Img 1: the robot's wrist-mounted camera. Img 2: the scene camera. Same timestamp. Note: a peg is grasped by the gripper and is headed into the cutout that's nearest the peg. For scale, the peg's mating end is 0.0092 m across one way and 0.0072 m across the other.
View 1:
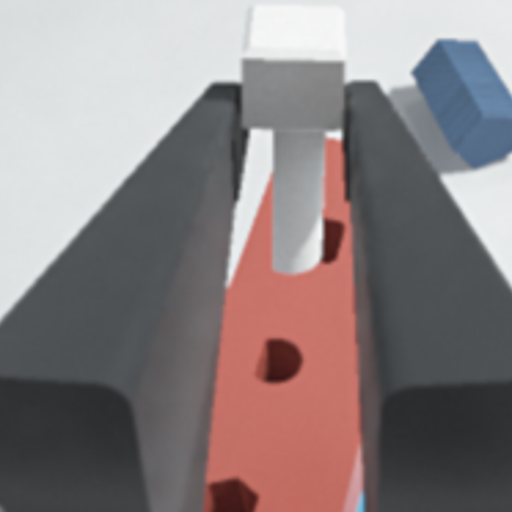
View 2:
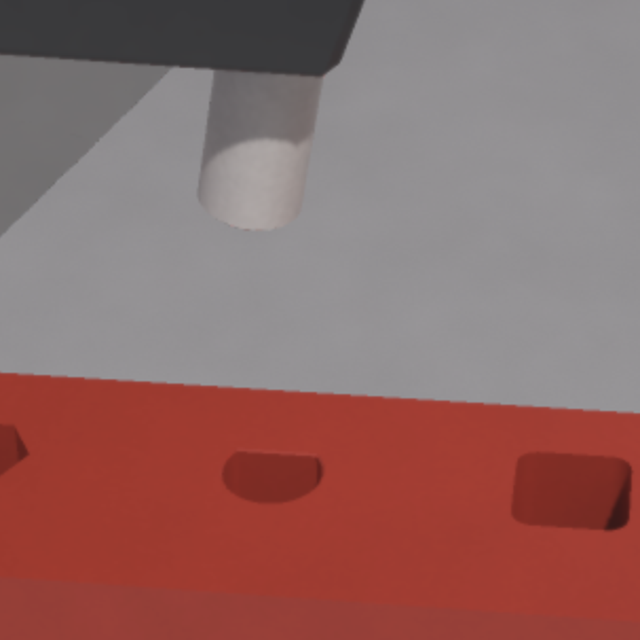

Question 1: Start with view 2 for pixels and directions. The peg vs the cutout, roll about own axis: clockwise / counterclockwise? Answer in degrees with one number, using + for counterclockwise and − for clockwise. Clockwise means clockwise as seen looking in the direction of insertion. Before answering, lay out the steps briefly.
Across its leading end, its midline runs from (197, 197) to (300, 204)
Matched to the cutout, that would run from (198, 190) to (300, 211)
So it's rolled about 14° counterclockwise
Answer: 14

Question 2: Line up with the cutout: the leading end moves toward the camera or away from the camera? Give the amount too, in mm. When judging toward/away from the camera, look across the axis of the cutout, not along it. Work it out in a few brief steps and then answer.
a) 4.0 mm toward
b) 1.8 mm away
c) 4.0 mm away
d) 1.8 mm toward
View 2: leading end at (249, 201), cutout at (272, 470)
View 1: leading end at (290, 253), cutout at (275, 360)
Let g be the gap along the axis, d the offset away from view 2's camera, and s the offset to the right in view 2
s ≈ -1.0 mm
In view 2 it looks 23.6 mm out along the axis: 0.78 g + 0.62 d = 23.6
In view 1 it looks 3.8 mm across the axis (right is positive): -0.99 d + 0.17 s = 3.8
Solving: g = 33.4 mm, d = -4.0 mm
Answer: c

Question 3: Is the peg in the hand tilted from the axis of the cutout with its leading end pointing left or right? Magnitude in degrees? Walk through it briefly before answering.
Leading end at (249, 201)
10 mm back along its center line: (264, 104)
If it were straight, that would be at (244, 101)
The difference has a component of 19.1 px right
At about 11.74 px/mm, that's 19.1 / 11.74 = 1.6 mm
Its back end leans asin(1.6 / 10) = 9° that way, so its leading end points left
Answer: Left, 9°

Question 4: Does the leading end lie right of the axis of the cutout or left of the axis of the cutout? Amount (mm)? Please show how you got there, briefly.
Leading end at (249, 201), cutout at (272, 470)
Gap along the axis ≈ 33.4 mm
Pushed straight in, it lands at (262, 497)
Its miss has a component of 10.6 px left
Scale that way ≈ 10.4 px/mm
Offset = 10.6 / 10.4 = 1.0 mm
Answer: Left, 1.0 mm

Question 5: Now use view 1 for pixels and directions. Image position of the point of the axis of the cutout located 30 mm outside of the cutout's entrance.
(265, 260)

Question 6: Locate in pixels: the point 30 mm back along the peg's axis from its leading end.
(293, 89)

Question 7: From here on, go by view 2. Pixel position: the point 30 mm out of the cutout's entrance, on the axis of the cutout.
(261, 208)

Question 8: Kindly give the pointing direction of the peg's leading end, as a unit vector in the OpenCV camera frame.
[-0.16, 0.77, 0.62]

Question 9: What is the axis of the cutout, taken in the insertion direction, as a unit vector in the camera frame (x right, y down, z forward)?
[0.00, 0.79, 0.61]

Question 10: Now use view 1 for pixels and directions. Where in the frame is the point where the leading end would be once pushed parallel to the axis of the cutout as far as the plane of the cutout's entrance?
(297, 366)
